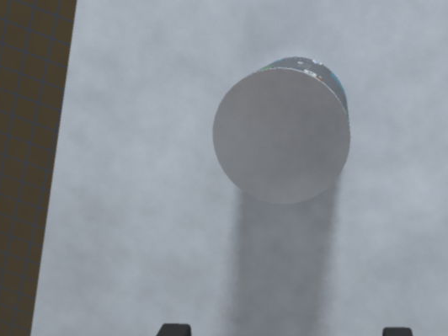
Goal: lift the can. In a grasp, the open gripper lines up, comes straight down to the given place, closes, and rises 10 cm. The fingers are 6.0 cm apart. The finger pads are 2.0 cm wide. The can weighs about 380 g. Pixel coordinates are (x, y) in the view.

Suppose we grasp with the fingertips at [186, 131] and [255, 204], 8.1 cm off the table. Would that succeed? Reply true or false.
false
